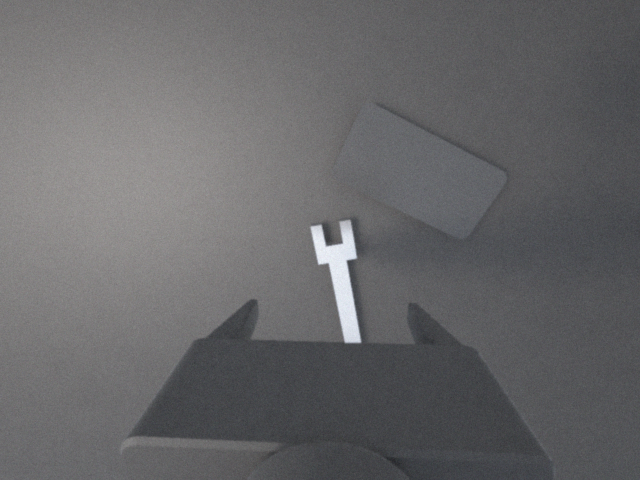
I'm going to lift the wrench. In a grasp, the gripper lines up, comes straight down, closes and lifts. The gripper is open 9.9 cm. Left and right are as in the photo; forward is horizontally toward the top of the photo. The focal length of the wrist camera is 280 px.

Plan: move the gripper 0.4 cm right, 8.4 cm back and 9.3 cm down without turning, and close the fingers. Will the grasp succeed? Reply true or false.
true
